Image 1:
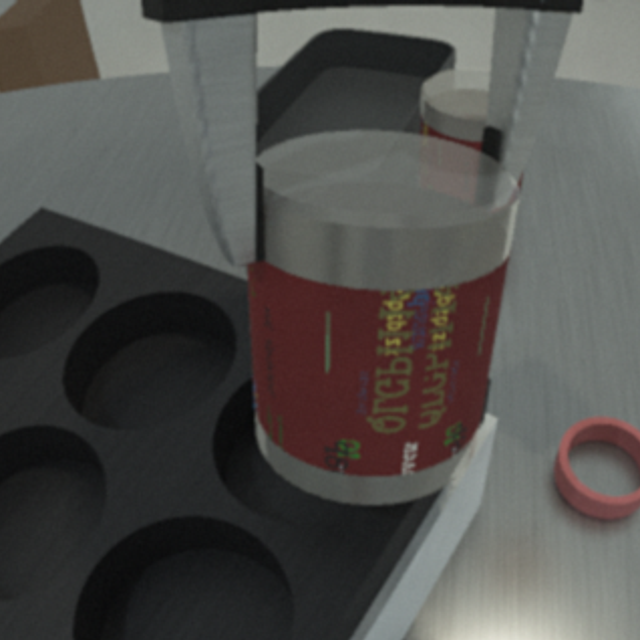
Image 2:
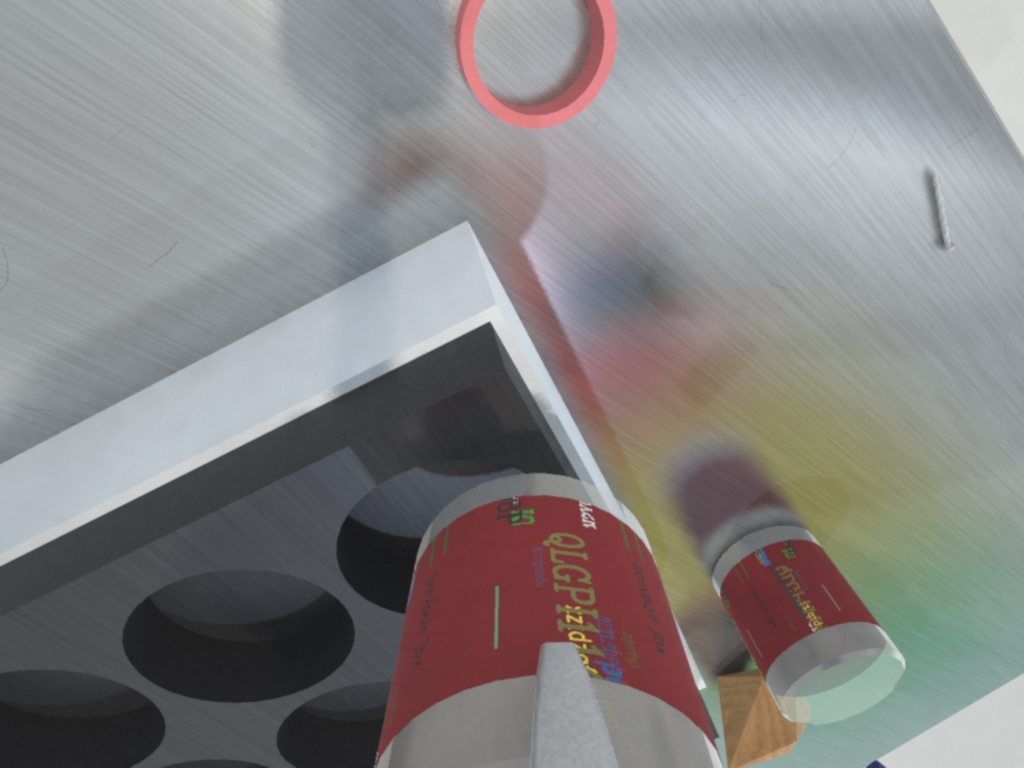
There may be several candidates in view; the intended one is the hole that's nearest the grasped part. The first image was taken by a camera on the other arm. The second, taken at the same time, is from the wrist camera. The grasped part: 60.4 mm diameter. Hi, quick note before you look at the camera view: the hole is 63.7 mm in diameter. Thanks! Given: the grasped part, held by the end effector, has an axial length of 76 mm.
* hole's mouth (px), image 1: [314, 433]
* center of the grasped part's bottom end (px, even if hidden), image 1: [366, 431]
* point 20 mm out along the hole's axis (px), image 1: [307, 393]
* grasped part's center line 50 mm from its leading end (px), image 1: [376, 268]
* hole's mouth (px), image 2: [452, 545]
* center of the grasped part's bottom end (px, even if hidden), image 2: [533, 570]
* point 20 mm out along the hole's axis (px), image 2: [460, 605]
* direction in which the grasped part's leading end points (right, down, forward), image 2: [0.00, -0.38, 0.92]
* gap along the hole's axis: 17.7 mm
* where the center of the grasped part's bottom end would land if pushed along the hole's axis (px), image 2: [520, 519]
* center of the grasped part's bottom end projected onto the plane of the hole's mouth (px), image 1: [368, 466]
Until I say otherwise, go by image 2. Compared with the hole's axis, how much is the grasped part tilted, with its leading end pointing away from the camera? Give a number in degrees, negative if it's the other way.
13
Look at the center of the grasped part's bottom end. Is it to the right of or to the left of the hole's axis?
right
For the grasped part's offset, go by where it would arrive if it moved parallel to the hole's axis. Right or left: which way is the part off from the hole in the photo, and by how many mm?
Right, 20.2 mm
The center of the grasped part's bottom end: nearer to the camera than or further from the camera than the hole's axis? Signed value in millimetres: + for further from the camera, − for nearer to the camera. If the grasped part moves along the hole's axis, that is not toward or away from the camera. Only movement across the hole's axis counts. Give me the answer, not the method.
-4.5
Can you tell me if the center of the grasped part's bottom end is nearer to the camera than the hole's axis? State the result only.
yes
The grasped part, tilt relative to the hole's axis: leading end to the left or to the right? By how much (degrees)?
right, 8°
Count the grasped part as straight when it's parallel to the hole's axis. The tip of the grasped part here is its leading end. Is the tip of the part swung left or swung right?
It's swung right.
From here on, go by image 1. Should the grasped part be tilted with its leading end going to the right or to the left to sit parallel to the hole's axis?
right
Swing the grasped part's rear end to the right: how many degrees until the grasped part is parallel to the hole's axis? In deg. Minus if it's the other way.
-6
